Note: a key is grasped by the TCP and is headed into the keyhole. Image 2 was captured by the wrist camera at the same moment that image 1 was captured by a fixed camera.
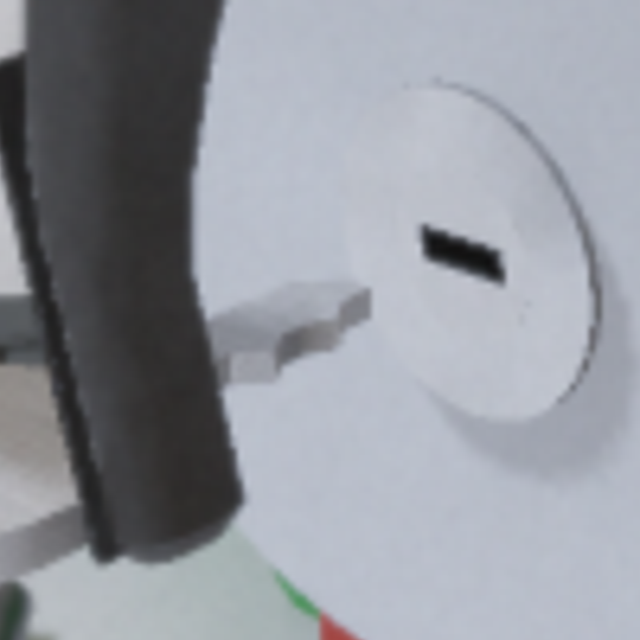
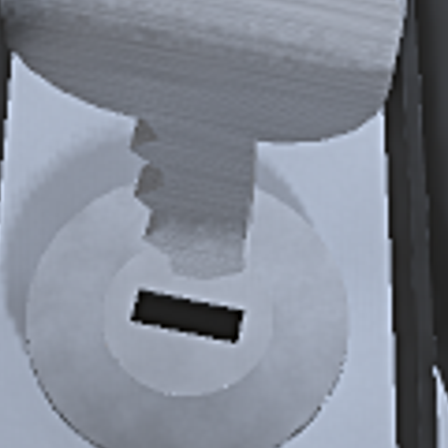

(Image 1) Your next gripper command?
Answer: It's lined up and straight, so slide it straight in.
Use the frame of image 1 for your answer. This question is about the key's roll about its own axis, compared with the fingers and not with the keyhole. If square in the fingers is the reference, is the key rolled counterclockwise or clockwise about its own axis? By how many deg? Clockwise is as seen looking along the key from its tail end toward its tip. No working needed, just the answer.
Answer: clockwise, 11 degrees
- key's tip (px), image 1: [358, 298]
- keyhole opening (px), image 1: [462, 254]
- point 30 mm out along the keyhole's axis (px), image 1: [169, 385]
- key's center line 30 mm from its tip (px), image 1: [47, 437]
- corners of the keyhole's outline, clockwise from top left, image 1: [419, 222], [503, 249], [505, 287], [422, 259]
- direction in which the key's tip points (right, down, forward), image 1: [0.67, -0.28, 0.69]
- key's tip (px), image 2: [190, 263]
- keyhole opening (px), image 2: [187, 316]
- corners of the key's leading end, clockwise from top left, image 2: [178, 245], [210, 252], [203, 280], [171, 273]
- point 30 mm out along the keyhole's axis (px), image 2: [190, 146]
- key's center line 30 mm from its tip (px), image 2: [195, 63]
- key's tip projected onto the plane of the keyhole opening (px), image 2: [189, 317]
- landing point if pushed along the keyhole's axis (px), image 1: [460, 253]
